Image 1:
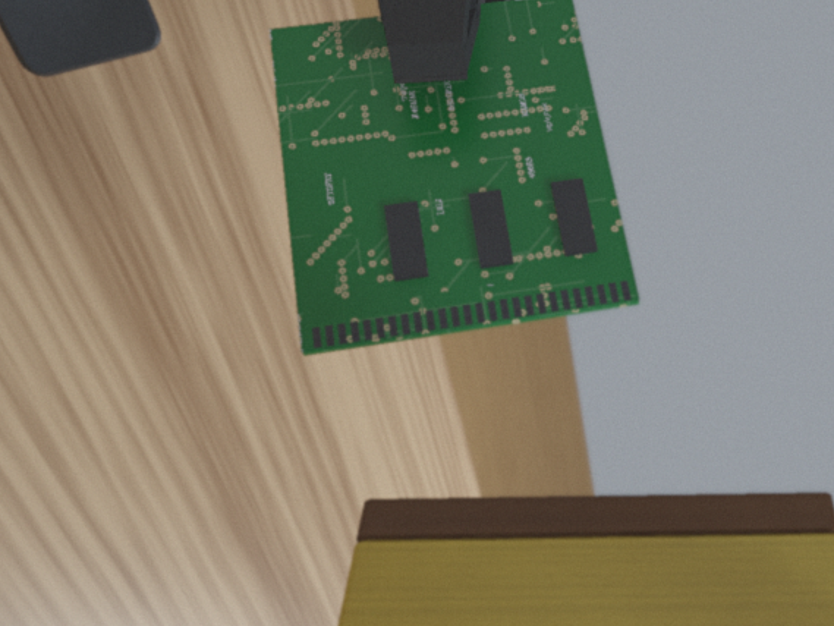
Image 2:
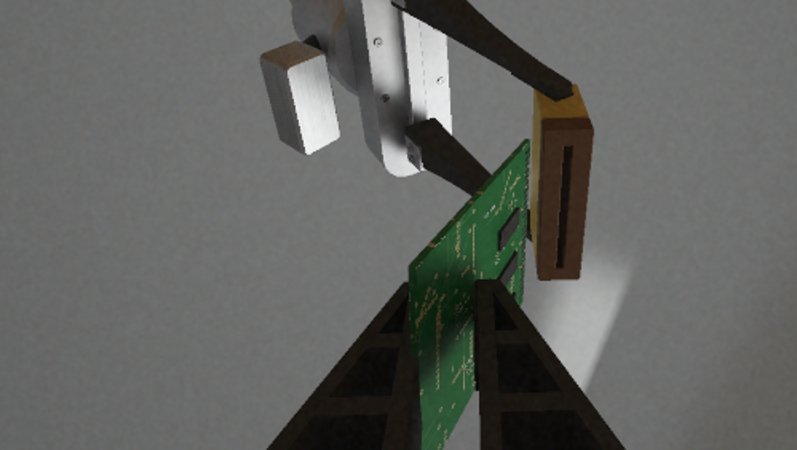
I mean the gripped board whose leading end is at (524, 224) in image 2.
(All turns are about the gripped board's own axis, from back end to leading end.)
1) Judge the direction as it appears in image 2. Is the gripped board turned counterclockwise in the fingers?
No

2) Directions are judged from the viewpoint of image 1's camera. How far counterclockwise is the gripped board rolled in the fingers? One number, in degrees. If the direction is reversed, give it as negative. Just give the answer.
+2

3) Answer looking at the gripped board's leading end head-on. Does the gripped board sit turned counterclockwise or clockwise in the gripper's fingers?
Counterclockwise

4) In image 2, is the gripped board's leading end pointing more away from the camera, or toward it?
Away
